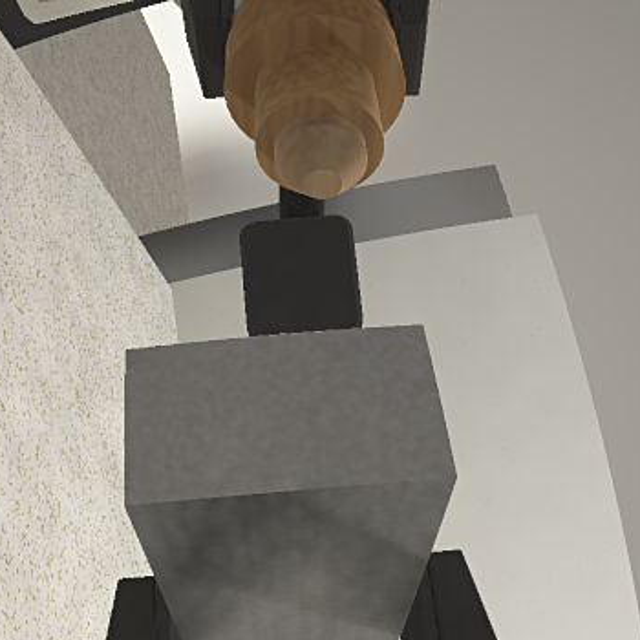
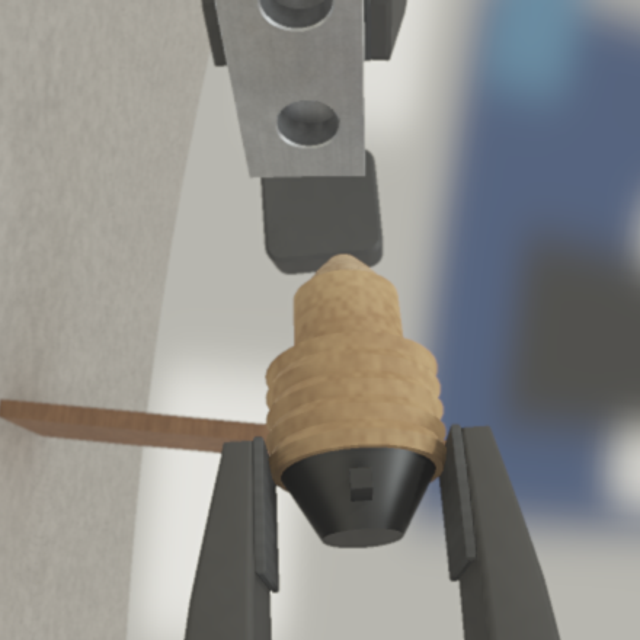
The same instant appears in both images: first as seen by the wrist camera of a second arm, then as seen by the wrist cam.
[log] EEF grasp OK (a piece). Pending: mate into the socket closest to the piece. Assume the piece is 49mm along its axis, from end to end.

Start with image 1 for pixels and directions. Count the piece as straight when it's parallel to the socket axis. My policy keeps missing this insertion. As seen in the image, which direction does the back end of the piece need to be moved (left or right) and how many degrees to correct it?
Left, 5 degrees
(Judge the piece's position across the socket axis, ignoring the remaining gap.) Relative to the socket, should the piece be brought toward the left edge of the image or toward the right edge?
It should be brought toward the left edge.
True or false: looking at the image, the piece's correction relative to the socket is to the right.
False
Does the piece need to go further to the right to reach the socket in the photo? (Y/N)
N
